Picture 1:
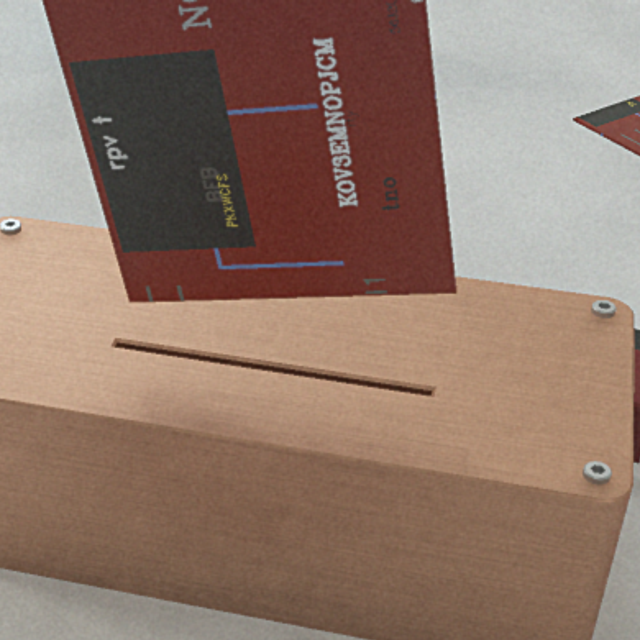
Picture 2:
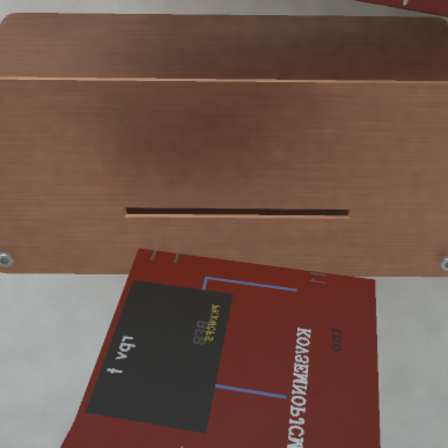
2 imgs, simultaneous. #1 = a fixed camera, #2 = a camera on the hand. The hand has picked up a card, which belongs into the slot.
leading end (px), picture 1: (287, 297)
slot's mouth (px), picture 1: (270, 366)
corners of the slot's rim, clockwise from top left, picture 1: (120, 340), (429, 387), (428, 394), (117, 346)
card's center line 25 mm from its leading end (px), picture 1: (260, 162)
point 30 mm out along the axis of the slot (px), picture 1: (276, 213)
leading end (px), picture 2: (253, 264)
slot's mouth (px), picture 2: (237, 213)
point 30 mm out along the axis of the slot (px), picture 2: (246, 299)
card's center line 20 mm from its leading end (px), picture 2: (242, 332)
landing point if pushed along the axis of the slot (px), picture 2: (248, 220)
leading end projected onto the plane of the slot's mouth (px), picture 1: (283, 376)
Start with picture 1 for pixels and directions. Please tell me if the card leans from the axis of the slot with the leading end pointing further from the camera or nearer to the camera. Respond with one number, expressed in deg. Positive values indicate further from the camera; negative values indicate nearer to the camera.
1
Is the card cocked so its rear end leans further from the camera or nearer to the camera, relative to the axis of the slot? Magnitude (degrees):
1° nearer
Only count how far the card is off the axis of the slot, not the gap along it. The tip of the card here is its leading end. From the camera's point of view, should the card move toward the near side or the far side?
Toward the far side.
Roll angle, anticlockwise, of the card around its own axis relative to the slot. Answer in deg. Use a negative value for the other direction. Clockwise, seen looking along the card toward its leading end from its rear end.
1
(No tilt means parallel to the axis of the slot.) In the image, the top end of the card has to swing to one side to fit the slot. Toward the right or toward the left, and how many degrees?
Toward the right, 12°
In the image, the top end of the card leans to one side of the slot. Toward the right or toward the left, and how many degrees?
Toward the left, 12°
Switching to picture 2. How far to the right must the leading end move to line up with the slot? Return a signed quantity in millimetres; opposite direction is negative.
-2.4
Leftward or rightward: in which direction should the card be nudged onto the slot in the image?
Leftward
